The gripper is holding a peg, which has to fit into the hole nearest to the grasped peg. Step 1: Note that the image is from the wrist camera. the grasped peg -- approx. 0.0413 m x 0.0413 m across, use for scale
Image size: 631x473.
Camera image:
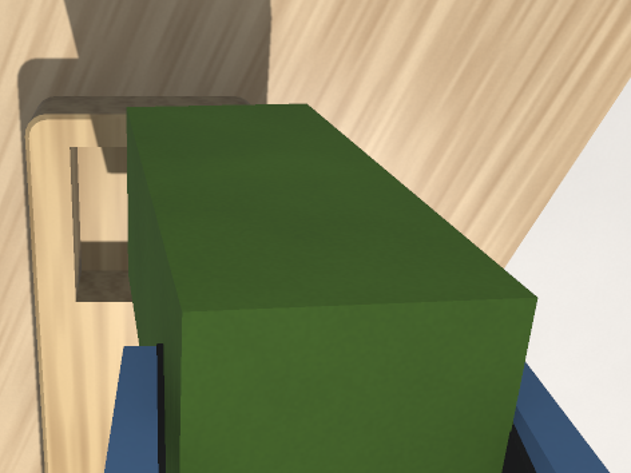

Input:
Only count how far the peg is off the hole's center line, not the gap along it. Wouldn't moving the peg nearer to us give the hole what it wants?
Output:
No
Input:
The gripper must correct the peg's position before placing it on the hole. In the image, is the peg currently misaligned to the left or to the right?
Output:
To the right
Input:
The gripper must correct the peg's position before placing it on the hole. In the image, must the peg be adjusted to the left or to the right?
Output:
To the left
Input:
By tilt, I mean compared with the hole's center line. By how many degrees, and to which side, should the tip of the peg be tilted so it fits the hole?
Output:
5° to the right
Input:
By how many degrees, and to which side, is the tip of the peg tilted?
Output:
5° to the left
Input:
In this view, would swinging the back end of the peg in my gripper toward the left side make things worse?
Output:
No
